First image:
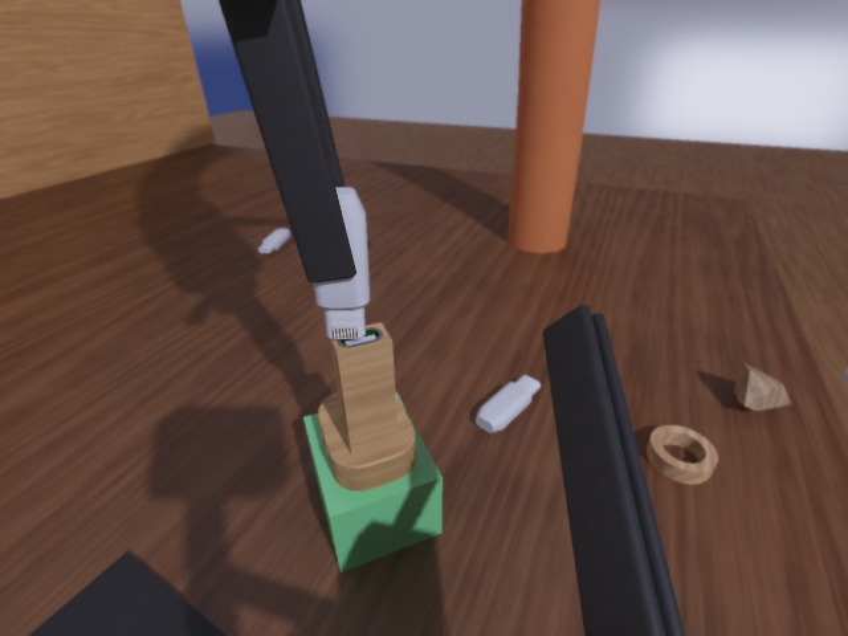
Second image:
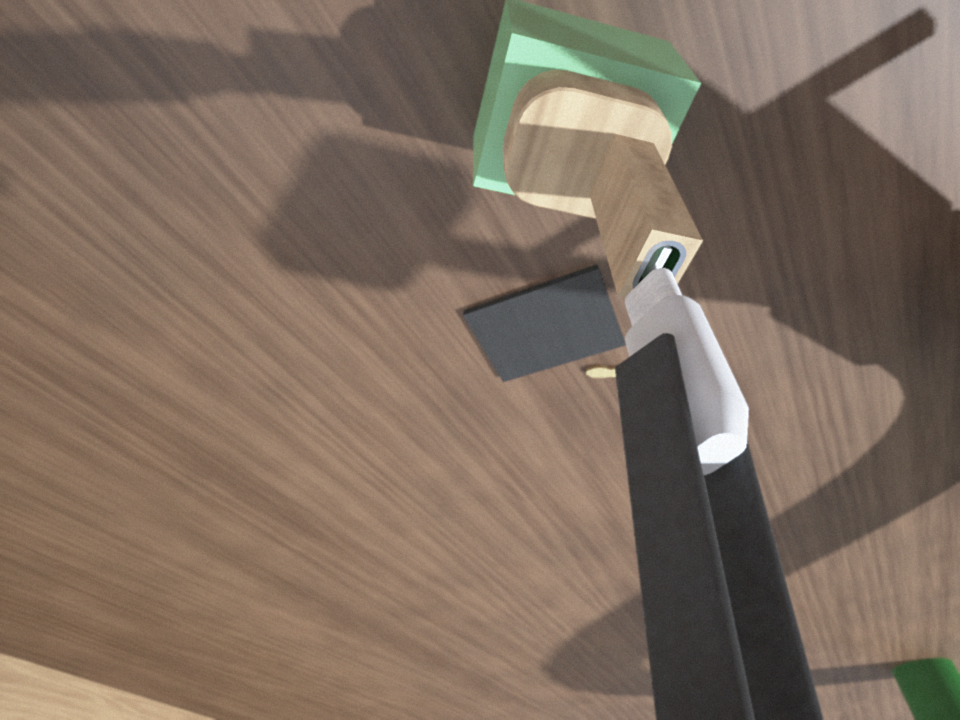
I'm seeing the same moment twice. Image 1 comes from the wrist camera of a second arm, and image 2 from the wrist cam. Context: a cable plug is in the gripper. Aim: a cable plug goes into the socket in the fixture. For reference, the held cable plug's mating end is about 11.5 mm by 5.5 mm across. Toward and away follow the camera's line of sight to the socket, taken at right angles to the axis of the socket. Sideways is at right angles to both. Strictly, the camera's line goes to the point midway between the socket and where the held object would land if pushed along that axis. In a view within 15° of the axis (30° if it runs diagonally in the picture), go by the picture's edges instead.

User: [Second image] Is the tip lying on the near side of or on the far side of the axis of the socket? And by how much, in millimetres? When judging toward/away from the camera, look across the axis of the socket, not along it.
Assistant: 2.5 mm to the far side
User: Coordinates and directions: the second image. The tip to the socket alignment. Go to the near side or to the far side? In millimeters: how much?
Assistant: 2.5 mm to the near side
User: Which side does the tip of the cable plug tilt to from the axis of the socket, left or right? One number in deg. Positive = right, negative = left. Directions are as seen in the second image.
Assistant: -1.1
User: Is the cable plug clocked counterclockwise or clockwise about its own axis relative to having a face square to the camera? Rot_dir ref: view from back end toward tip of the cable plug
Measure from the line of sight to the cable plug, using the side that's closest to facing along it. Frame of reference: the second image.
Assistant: counterclockwise
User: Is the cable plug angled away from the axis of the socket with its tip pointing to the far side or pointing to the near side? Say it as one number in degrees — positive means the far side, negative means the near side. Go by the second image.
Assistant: +1.5
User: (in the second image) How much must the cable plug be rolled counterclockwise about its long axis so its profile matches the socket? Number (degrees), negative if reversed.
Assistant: +19.6
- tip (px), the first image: (346, 334)
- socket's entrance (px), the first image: (360, 337)
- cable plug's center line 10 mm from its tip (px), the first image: (343, 305)
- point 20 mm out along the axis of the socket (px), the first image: (354, 278)
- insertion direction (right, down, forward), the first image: [0.01, 0.84, 0.54]
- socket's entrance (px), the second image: (658, 269)
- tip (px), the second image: (648, 288)
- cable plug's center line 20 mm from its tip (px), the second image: (672, 353)
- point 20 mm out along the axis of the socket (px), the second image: (683, 335)
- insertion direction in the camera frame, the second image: [-0.01, -0.70, 0.71]
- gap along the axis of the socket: 1.7 mm
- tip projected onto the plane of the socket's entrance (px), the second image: (646, 283)
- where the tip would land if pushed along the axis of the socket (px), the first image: (346, 338)
